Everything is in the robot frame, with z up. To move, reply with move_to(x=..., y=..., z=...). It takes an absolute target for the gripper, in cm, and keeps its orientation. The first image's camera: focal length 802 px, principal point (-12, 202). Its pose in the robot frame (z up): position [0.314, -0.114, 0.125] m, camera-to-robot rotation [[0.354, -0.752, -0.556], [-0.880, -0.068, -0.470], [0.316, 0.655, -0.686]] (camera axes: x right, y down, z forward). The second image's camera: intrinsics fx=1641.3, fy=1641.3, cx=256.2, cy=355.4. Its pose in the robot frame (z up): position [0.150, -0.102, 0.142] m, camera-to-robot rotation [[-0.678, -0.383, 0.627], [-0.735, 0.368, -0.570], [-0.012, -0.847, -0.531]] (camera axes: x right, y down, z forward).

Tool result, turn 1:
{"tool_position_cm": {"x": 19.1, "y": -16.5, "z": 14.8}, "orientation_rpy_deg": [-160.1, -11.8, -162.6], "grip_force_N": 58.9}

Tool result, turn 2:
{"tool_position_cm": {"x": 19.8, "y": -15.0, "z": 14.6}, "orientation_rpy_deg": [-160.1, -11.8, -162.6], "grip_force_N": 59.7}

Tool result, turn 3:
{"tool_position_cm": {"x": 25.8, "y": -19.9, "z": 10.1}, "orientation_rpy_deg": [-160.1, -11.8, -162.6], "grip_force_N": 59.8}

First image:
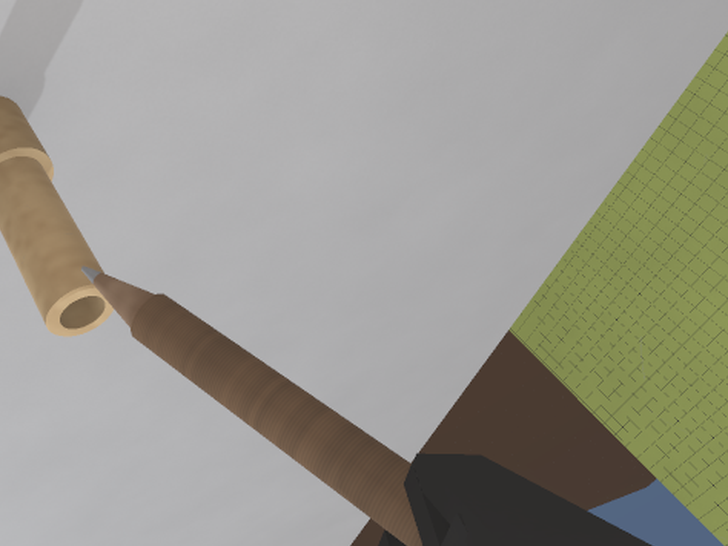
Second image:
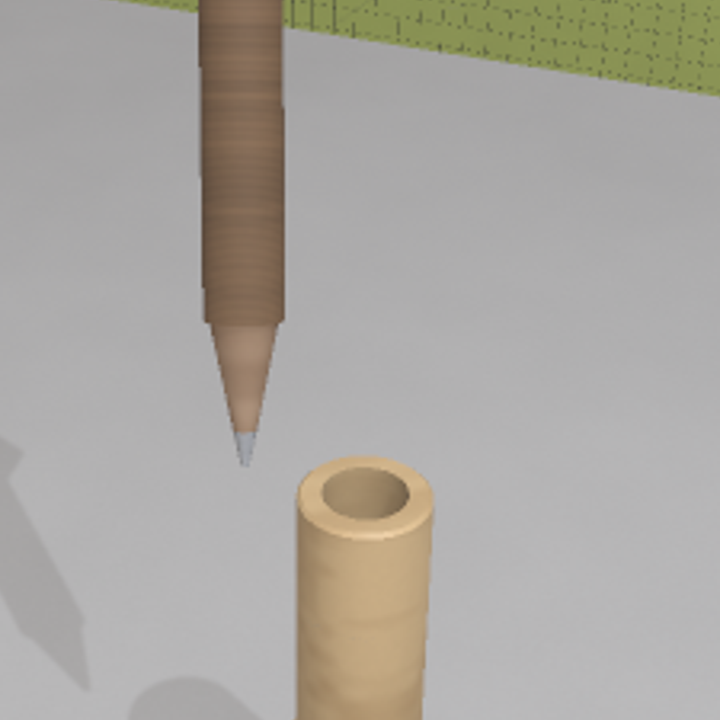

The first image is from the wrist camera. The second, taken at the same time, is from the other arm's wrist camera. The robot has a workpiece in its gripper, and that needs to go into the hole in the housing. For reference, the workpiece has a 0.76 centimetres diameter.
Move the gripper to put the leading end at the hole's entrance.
move_to(x=24.8, y=-20.4, z=10.1)

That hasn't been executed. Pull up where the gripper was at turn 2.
{"x": 19.8, "y": -15.0, "z": 14.6}
